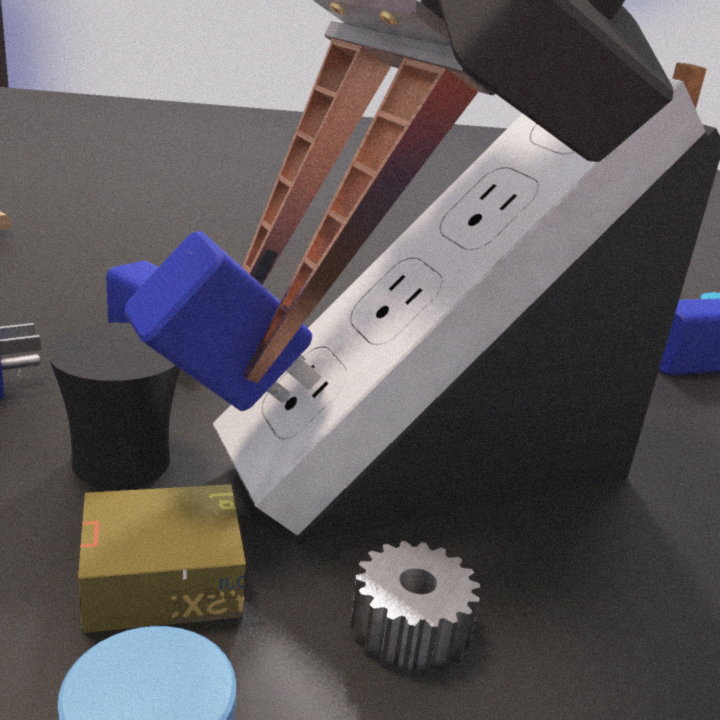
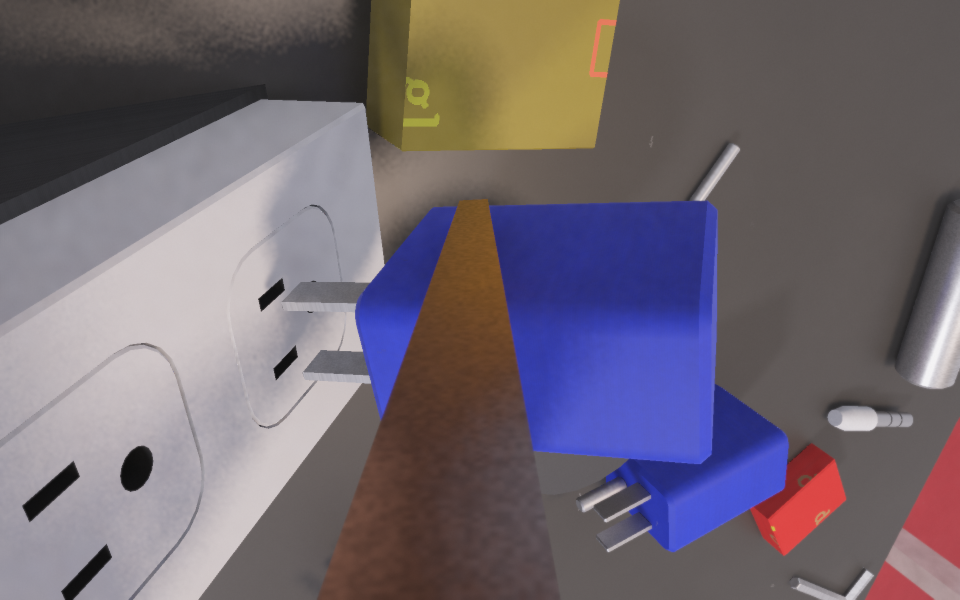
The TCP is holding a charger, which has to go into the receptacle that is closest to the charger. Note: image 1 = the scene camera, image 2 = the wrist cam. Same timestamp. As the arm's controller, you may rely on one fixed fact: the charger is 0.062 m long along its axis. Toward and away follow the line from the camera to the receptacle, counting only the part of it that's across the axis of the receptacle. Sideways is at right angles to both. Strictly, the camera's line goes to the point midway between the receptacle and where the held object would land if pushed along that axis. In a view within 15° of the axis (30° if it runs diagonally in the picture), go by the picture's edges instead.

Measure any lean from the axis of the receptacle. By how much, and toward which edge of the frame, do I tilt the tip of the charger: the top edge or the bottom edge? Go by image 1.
2° toward the bottom edge
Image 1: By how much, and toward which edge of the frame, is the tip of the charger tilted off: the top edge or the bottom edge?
2° toward the top edge
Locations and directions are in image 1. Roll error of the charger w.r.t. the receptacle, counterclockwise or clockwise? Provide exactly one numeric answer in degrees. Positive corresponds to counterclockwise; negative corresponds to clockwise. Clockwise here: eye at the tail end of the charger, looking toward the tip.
1
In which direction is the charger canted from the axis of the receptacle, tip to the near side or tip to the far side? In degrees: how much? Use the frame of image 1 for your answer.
5 degrees to the far side
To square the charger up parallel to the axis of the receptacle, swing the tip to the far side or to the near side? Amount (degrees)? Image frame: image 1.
5 degrees to the near side
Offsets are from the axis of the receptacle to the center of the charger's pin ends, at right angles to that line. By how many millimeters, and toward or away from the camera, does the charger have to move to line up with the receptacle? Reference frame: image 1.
0.8 mm away from the camera.
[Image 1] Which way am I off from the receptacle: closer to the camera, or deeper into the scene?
Closer to the camera.
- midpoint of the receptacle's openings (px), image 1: [302, 391]
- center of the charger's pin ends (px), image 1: [297, 384]
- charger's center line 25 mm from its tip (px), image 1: [250, 347]
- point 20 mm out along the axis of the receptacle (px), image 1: [265, 359]
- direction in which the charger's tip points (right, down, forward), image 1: [0.56, 0.50, 0.66]
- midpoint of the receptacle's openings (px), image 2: [295, 313]
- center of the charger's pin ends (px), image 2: [315, 314]
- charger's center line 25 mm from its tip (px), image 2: [461, 317]
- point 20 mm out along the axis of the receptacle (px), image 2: [407, 327]
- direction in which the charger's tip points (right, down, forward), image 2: [-0.95, -0.02, 0.31]
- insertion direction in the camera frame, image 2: [-0.95, -0.10, 0.29]
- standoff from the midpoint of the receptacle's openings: 4.3 mm
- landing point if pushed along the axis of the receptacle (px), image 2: [292, 311]
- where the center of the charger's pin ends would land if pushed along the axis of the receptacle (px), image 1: [304, 391]
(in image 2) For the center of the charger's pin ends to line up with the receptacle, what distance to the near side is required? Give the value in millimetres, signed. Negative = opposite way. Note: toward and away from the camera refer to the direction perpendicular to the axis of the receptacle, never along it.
-0.9
